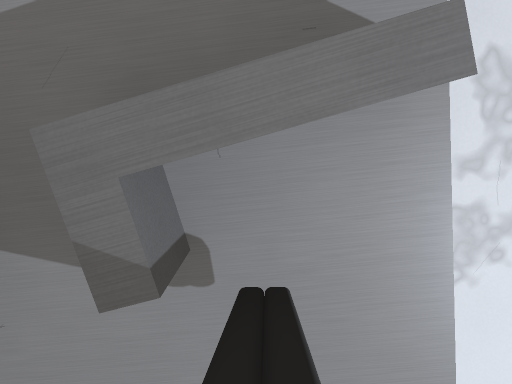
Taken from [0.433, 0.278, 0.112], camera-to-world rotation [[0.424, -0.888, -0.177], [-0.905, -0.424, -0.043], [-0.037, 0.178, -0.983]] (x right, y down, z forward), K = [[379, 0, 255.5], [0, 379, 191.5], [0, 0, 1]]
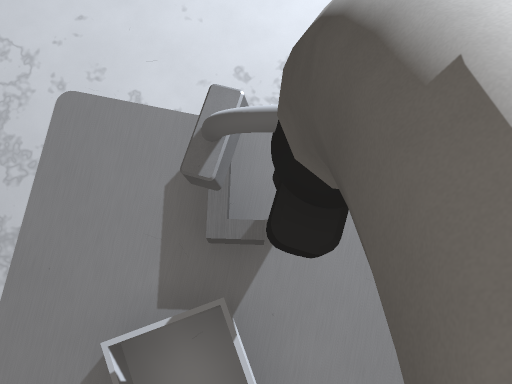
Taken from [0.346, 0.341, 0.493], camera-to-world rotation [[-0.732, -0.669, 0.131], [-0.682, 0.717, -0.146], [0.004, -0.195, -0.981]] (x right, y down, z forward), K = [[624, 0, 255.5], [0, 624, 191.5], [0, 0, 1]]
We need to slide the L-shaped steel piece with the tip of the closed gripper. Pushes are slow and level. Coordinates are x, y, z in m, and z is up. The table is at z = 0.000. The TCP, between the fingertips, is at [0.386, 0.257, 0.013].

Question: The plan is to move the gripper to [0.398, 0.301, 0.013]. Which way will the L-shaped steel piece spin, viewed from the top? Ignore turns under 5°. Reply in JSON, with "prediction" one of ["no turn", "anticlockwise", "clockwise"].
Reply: {"prediction": "clockwise"}
